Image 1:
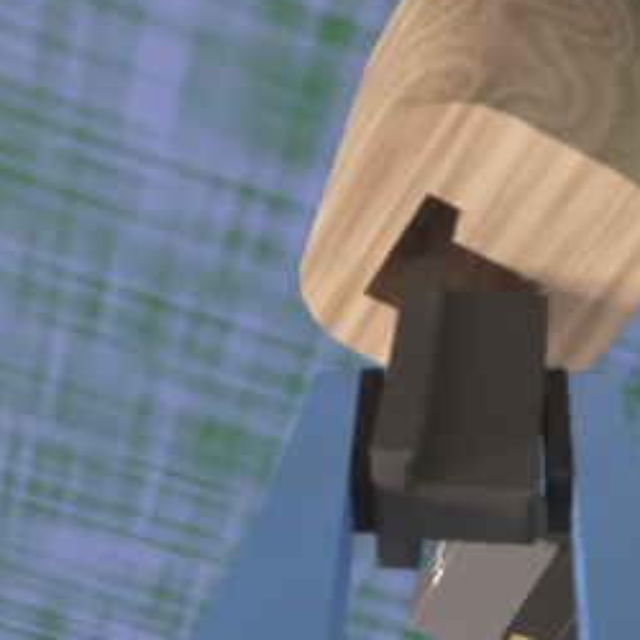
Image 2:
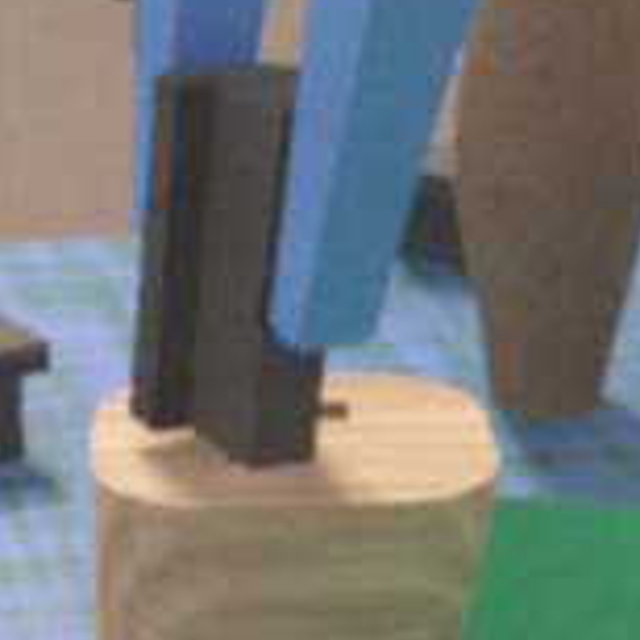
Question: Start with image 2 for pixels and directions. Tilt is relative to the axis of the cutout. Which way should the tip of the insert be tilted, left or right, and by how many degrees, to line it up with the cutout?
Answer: Right, 5 degrees
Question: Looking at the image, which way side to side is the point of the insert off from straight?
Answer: Left
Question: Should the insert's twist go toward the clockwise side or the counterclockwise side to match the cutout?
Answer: clockwise
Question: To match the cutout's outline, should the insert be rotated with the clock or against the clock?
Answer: with
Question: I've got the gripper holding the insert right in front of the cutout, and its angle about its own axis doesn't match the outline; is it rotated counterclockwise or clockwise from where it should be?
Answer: It's rotated 29° counterclockwise from where it should be.
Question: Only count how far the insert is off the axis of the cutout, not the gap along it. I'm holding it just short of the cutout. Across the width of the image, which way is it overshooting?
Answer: To the left.
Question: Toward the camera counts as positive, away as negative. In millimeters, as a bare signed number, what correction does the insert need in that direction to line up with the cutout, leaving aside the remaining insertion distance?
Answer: -4.4
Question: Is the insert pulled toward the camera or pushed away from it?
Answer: pulled
